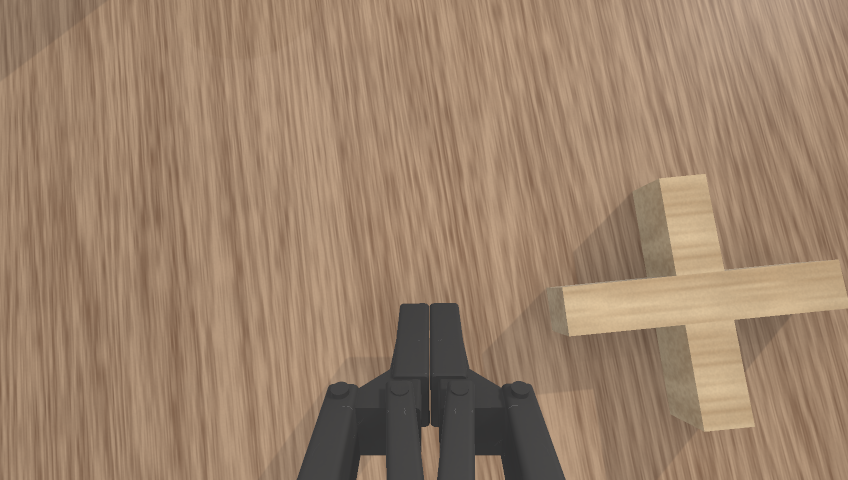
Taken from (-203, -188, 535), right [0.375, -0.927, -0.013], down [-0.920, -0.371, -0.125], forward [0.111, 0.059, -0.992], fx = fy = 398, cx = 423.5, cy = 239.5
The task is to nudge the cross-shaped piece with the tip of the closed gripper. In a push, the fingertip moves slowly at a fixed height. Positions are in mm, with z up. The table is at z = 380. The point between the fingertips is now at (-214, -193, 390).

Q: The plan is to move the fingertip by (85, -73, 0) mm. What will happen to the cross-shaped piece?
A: It slides, and turns clockwise by about 45° (seen from above).

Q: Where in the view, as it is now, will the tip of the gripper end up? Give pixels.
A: (697, 183)

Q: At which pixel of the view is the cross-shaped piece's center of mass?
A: (687, 297)

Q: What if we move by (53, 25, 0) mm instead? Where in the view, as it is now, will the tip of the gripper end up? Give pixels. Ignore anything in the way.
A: (421, 166)
